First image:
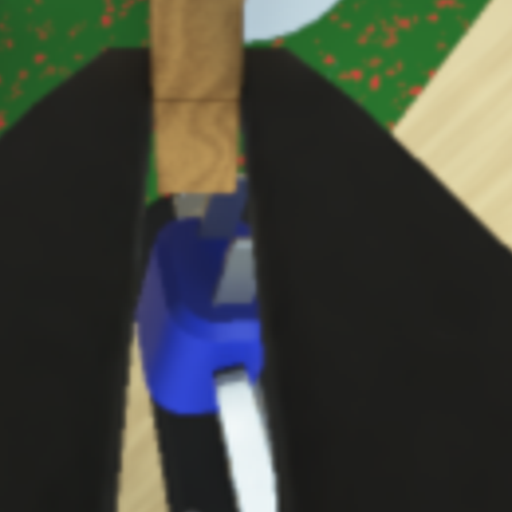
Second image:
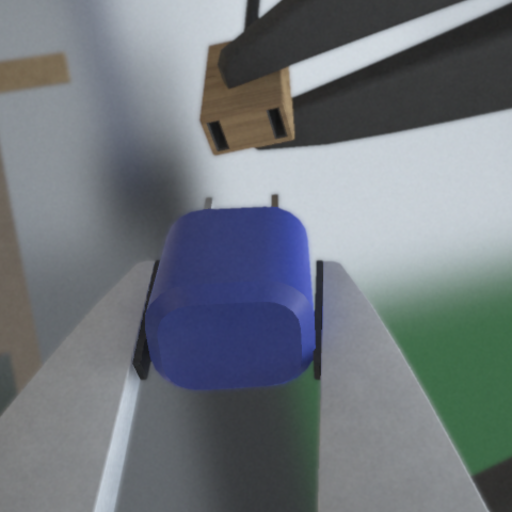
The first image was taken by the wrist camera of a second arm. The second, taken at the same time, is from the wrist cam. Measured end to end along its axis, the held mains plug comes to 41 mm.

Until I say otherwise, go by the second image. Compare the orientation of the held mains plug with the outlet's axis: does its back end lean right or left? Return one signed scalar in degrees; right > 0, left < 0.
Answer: -2

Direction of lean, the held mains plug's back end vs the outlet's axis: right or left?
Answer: left

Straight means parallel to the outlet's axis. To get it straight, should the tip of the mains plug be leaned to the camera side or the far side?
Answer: Lean it 11° to the camera side.

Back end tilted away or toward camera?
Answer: toward

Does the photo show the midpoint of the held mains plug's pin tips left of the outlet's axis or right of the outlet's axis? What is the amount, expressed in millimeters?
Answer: left, 0.4 mm

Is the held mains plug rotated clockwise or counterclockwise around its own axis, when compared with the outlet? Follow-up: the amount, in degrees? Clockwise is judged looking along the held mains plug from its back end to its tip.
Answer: clockwise, 11°

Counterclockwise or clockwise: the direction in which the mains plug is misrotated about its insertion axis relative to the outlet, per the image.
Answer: clockwise

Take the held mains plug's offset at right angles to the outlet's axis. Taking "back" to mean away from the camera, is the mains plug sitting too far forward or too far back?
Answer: too far back

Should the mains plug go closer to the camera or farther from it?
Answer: Closer

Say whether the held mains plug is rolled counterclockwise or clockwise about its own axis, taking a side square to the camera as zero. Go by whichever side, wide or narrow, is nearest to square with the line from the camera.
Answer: counterclockwise
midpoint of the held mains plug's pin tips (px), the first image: (243, 206)
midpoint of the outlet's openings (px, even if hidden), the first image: (196, 143)
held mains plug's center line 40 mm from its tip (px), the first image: (192, 350)
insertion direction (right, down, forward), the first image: [0.00, -0.74, -0.67]
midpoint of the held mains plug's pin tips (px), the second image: (243, 208)
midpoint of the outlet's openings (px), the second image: (247, 129)
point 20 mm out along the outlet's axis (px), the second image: (246, 189)
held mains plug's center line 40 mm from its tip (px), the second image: (231, 341)
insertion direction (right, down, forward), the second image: [-0.09, -0.63, 0.77]
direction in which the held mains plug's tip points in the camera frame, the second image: [-0.08, -0.46, 0.88]
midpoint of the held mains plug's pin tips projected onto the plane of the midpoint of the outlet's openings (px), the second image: (244, 158)
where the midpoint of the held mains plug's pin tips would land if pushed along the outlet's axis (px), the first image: (247, 129)

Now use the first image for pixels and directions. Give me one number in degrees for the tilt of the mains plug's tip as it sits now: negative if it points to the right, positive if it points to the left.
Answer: -11°
